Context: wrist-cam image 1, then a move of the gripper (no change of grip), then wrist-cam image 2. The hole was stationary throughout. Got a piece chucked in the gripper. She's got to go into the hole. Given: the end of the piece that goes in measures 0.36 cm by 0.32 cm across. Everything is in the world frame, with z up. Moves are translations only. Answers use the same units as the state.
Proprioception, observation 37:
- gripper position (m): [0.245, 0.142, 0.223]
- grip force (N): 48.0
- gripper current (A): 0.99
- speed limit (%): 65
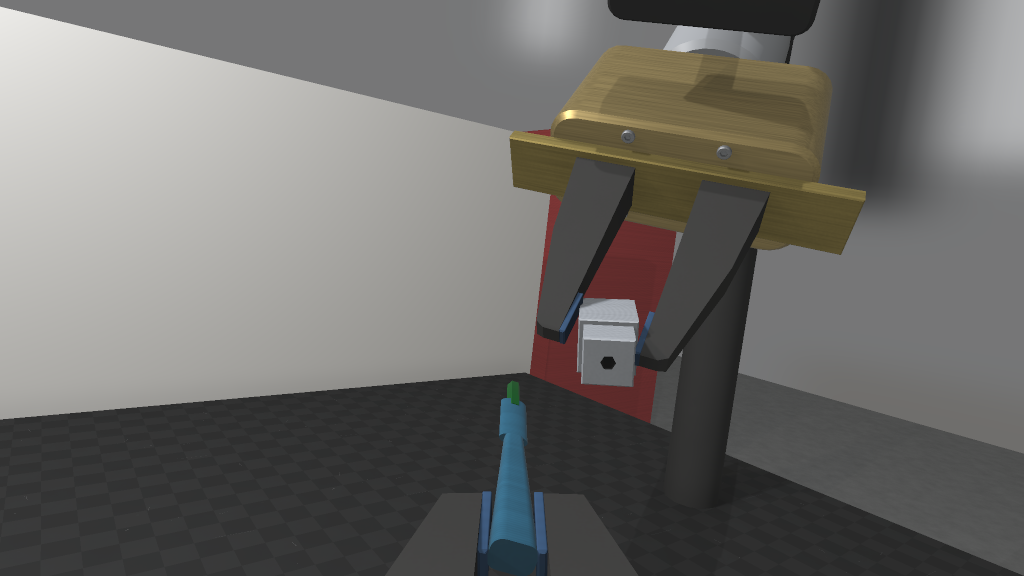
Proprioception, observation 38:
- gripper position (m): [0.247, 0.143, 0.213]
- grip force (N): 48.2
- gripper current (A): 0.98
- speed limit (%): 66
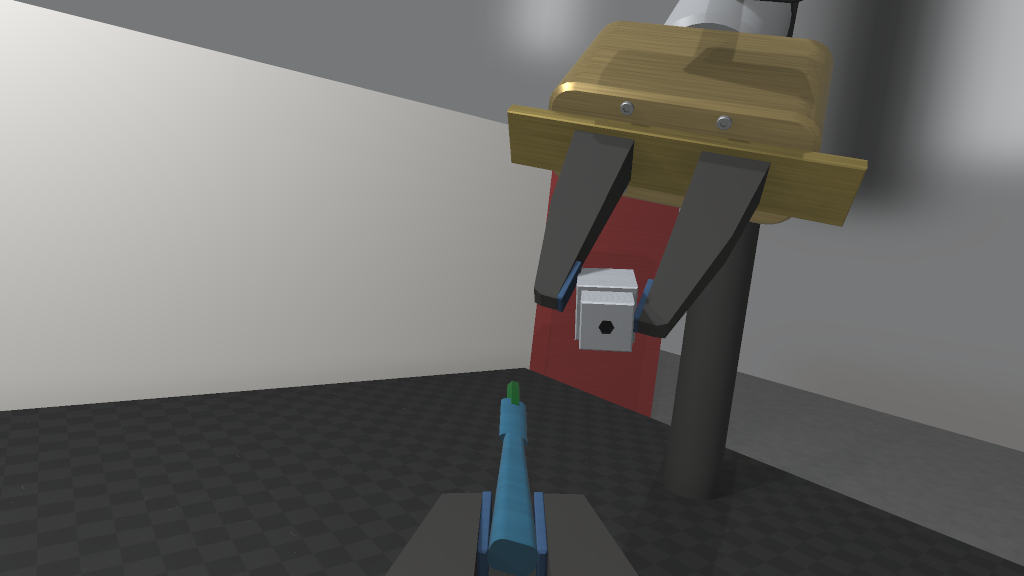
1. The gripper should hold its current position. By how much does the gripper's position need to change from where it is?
[0.000, 0.000, 0.000]
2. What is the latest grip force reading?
48.2 N
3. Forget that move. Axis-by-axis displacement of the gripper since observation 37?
[0.002, 0.001, -0.010]
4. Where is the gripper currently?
[0.247, 0.143, 0.213]
